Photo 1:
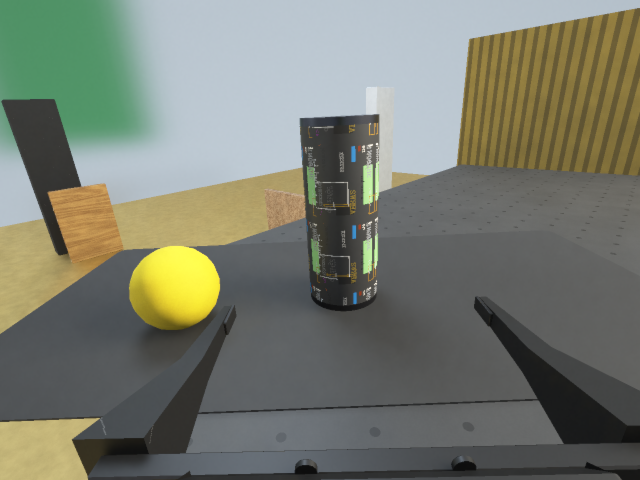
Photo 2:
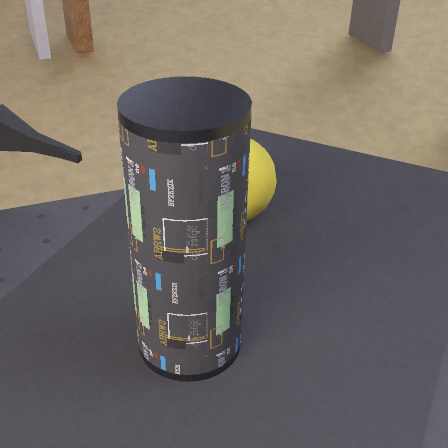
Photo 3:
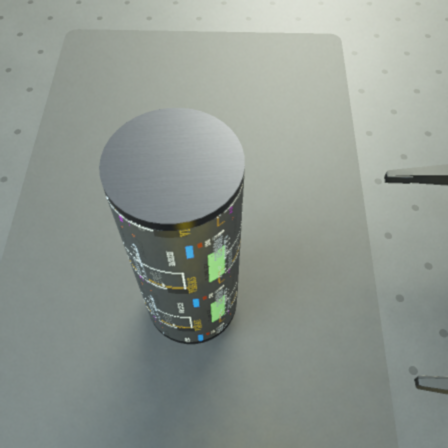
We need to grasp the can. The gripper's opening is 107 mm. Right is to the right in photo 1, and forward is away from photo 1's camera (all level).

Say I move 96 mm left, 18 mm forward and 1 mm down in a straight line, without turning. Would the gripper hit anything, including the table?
No
